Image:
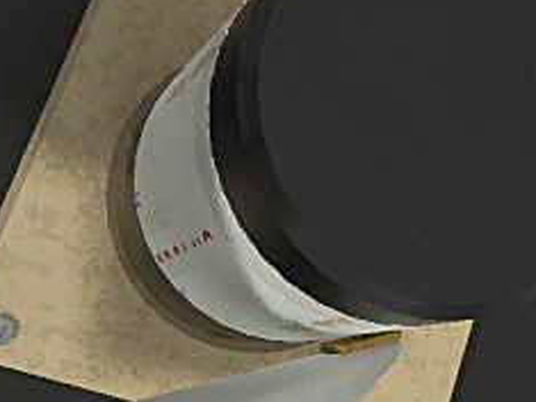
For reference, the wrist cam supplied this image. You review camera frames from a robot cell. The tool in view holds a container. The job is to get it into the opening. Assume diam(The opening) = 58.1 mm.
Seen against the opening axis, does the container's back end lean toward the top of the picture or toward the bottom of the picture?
Up

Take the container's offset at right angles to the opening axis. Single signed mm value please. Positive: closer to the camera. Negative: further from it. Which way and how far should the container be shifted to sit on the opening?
-2.9
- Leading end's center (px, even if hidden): [277, 195]
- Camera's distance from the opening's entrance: 22.1 cm
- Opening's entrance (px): [267, 199]
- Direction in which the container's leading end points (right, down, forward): [-0.52, 0.17, 0.84]
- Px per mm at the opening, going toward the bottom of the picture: 4.9
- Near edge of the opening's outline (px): [120, 227]
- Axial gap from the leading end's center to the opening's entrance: 13.8 mm
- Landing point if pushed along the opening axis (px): [252, 200]
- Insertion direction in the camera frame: [-0.56, 0.08, 0.83]
